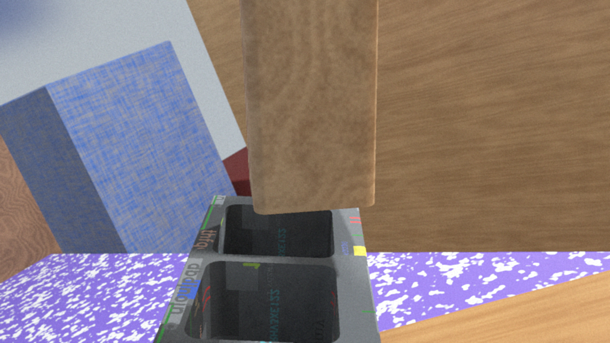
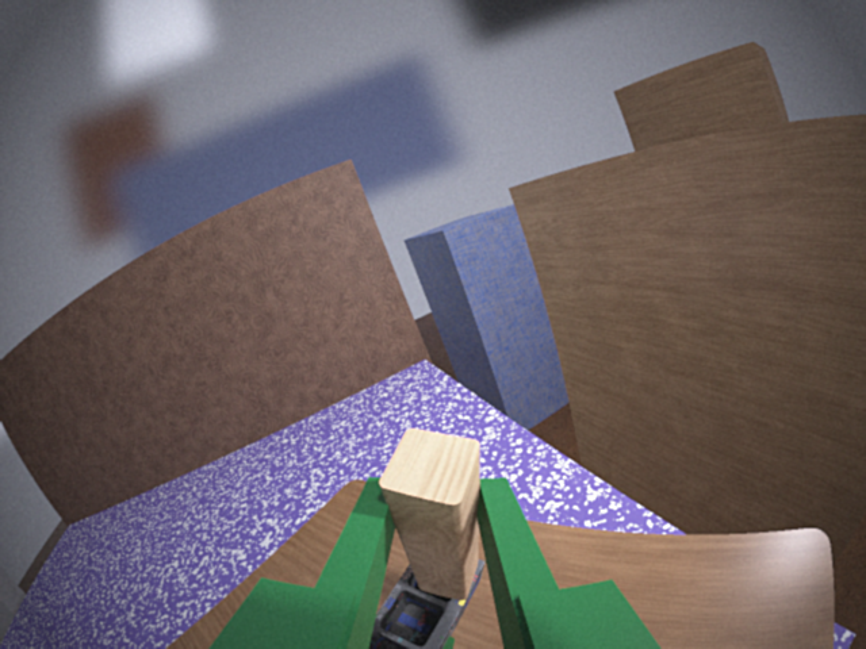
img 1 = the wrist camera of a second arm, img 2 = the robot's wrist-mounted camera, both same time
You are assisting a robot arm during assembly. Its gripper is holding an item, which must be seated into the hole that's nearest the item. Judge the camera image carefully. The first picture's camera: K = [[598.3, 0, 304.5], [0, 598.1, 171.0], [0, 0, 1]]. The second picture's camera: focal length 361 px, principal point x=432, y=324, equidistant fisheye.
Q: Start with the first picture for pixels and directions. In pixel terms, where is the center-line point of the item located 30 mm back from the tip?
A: x=305, y=52

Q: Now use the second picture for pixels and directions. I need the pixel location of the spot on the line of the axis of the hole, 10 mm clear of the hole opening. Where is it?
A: x=437, y=569

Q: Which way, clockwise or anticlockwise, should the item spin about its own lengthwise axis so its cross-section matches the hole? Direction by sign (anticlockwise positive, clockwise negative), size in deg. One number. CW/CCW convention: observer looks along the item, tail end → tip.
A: -9

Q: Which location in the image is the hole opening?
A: x=438, y=574

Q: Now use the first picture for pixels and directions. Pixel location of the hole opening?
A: x=276, y=228

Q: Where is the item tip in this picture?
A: x=307, y=188

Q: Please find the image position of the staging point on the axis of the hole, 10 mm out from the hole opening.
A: x=277, y=188

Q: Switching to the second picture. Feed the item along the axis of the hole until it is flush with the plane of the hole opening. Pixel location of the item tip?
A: x=449, y=580

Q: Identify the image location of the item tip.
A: x=449, y=574

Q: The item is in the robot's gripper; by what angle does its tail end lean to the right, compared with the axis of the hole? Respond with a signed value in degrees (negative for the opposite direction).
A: -3

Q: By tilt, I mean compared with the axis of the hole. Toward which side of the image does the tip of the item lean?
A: Right

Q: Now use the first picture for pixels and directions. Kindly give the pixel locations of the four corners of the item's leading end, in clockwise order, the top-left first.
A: x=248, y=173, x=351, y=166, x=376, y=206, x=254, y=215

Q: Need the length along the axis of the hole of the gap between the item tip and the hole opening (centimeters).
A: 1.04 cm

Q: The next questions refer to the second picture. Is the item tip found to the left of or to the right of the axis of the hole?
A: Right

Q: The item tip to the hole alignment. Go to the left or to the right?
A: Left

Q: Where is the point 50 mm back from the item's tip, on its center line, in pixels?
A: x=442, y=535

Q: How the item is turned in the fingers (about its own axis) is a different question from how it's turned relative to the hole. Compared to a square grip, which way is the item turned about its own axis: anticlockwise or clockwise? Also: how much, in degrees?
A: Clockwise, 18°

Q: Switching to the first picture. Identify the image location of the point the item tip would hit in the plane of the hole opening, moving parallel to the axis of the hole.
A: x=306, y=230

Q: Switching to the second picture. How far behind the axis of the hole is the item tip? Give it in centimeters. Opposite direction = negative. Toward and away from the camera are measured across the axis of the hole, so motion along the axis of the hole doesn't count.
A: -0.37

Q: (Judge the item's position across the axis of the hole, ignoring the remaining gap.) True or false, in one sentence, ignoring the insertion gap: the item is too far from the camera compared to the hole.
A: False, it is not too far from the camera.

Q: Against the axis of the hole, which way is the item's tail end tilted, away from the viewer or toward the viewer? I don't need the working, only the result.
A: Away

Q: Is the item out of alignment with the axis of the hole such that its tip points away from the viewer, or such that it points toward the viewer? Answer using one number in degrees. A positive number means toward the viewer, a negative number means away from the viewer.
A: 2

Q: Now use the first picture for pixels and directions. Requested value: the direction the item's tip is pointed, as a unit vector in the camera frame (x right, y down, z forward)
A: [0.02, 0.94, 0.34]

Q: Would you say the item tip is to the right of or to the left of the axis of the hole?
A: Right
